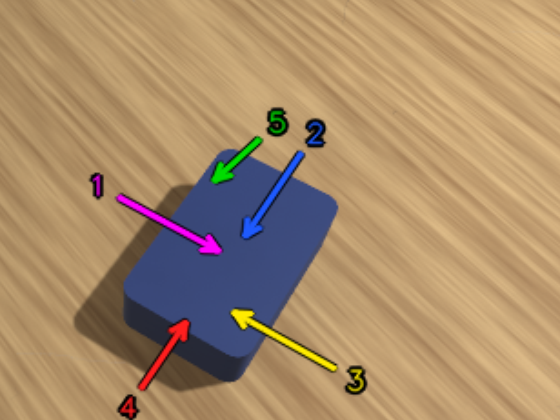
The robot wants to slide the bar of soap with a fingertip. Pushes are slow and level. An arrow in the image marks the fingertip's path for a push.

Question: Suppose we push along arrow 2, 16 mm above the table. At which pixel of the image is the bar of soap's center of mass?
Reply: (229, 260)

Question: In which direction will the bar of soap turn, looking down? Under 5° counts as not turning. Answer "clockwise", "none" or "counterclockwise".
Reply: none
